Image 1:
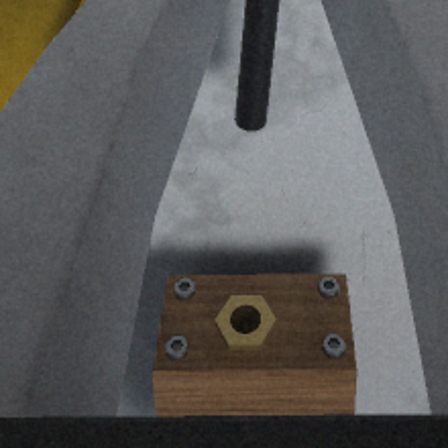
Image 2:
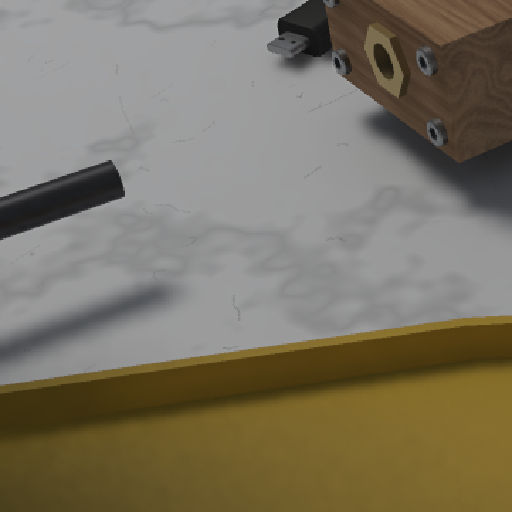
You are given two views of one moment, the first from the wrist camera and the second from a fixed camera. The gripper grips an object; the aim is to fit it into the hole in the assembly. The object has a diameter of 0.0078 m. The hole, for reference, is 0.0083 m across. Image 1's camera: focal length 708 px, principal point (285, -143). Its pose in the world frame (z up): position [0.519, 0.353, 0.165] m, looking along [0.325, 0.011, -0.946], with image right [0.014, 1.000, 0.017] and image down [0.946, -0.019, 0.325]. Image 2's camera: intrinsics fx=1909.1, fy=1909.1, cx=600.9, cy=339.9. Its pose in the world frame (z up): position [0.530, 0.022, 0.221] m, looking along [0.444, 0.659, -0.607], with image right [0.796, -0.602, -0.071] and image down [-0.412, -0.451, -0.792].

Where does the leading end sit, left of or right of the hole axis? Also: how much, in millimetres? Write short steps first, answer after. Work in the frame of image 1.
Leading end at (250, 120), hole at (245, 319)
Gap along the axis ≈ 61.5 mm
Pushed straight in, it lands at (252, 307)
Its miss has a component of 7.1 px right
Scale that way ≈ 3.72 px/mm
Offset = 7.1 / 3.72 = 1.9 mm
=> Right, 1.9 mm
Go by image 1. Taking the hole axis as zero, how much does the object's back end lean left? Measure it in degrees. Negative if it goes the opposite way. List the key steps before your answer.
Leading end at (250, 120)
30 mm back along its center line: (261, 12)
If it were straight, that would be at (249, 12)
The difference has a component of 11.9 px right
At about 4.36 px/mm, that's 11.9 / 4.36 = 2.7 mm
Its back end leans asin(2.7 / 30) = 5° that way, so its leading end points left
=> -5
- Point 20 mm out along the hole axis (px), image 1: (244, 262)
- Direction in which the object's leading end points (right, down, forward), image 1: [-0.10, 0.94, 0.32]
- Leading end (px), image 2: (117, 178)
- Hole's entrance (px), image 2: (383, 61)
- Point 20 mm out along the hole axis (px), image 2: (300, 94)
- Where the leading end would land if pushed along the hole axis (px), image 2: (381, 72)
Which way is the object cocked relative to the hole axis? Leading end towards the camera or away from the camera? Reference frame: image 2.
Towards
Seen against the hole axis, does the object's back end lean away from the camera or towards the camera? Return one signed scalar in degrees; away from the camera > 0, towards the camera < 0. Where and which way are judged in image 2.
4
